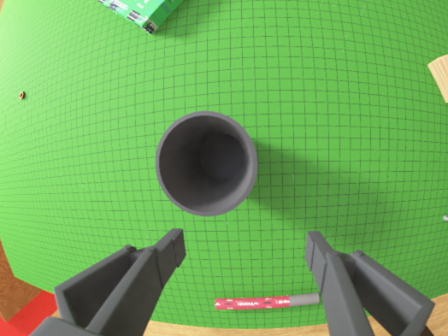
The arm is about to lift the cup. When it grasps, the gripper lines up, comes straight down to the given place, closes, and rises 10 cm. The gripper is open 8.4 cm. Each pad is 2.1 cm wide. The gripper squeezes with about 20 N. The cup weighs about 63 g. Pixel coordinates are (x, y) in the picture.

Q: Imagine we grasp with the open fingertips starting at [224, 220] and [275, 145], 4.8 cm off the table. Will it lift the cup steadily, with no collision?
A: No.
